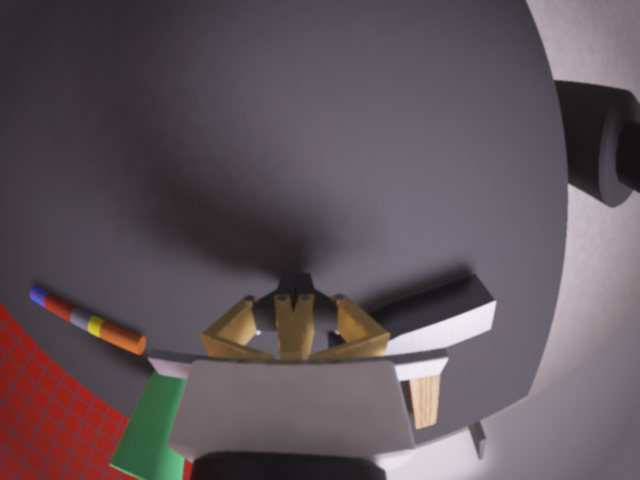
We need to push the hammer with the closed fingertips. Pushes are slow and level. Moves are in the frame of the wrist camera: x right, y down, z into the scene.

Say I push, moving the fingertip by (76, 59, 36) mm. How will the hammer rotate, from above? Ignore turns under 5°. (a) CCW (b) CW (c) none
a

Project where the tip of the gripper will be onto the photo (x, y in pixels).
(406, 352)

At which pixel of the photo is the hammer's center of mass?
(424, 333)
